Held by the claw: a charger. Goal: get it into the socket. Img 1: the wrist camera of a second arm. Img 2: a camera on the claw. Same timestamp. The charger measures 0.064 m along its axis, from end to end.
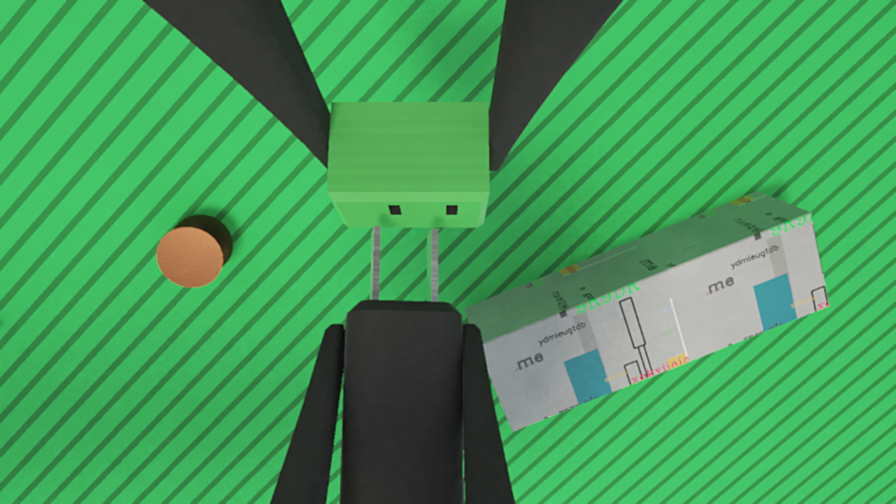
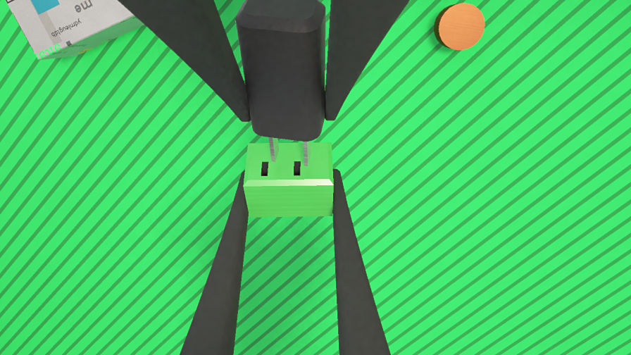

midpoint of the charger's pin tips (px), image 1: (404, 230)
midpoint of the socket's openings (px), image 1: (423, 210)
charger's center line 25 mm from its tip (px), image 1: (403, 342)
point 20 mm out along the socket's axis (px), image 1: (422, 298)
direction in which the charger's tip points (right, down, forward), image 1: [0.00, -0.97, 0.23]
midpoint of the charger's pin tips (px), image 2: (291, 158)
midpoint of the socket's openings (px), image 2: (280, 168)
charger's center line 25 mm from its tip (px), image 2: (287, 109)
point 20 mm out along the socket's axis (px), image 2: (277, 132)
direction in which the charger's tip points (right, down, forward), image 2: [0.01, 0.64, 0.77]
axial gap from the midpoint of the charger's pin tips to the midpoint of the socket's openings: 4.2 mm
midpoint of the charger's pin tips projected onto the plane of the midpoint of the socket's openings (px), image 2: (291, 165)
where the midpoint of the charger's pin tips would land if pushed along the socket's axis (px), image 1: (404, 212)

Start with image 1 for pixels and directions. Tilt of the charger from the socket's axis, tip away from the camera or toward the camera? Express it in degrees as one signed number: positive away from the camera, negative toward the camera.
-1

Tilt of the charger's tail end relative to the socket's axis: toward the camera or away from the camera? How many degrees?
1° away

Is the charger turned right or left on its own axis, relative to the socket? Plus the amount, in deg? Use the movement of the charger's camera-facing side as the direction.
11° right

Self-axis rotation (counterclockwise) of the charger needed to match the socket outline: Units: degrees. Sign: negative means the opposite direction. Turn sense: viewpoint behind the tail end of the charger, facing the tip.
11

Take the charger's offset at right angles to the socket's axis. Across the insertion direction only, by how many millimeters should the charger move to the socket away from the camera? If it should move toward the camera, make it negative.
-1.6 mm

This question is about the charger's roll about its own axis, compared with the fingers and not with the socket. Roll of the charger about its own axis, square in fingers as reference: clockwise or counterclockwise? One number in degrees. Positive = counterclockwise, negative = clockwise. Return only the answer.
-11
